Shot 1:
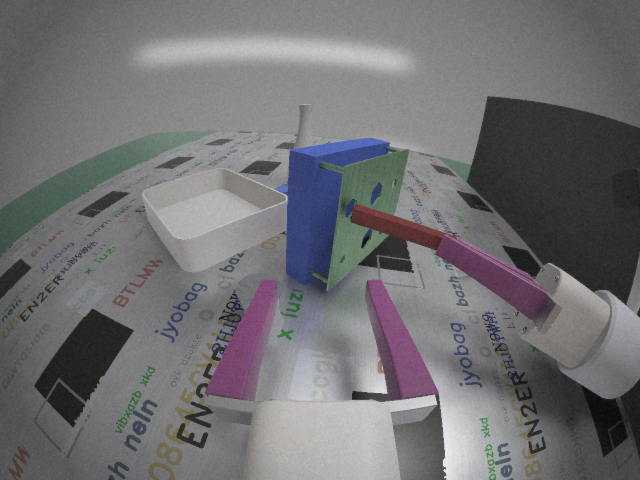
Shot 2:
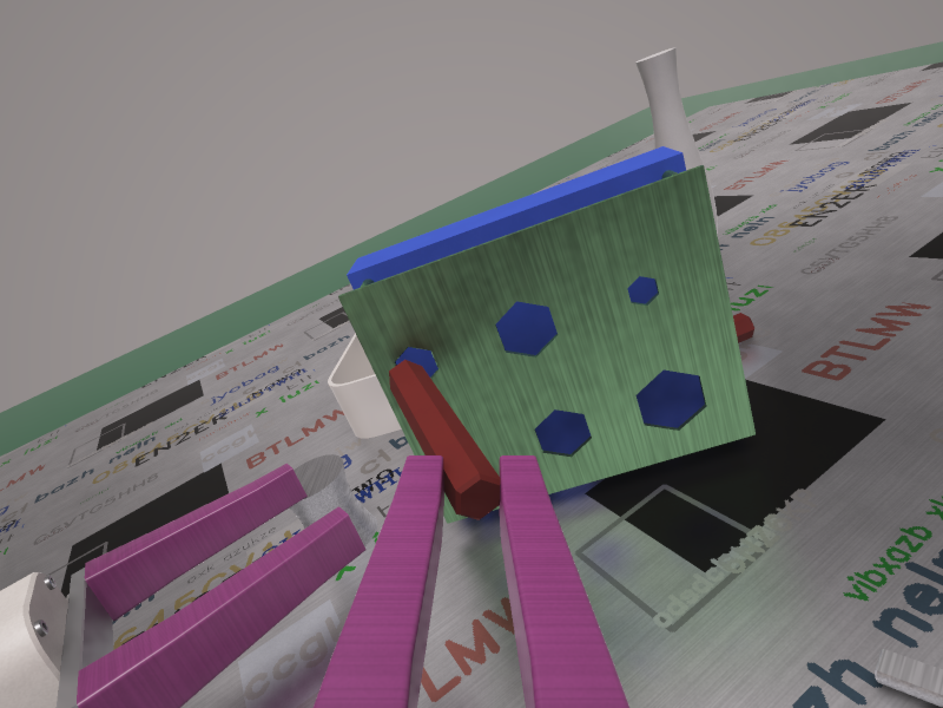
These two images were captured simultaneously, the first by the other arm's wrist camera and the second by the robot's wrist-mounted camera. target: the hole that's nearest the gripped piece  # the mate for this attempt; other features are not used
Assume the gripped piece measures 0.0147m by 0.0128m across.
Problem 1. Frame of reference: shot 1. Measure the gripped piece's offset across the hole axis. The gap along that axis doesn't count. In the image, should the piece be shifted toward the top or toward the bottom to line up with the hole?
Toward the top
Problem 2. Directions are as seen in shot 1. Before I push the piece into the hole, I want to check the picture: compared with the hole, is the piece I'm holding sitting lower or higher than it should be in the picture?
lower
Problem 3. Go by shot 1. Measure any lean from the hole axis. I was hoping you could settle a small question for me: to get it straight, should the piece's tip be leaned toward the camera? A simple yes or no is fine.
No
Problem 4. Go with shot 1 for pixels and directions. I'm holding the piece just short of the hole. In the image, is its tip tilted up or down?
Down
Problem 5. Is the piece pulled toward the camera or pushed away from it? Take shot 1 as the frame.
pulled
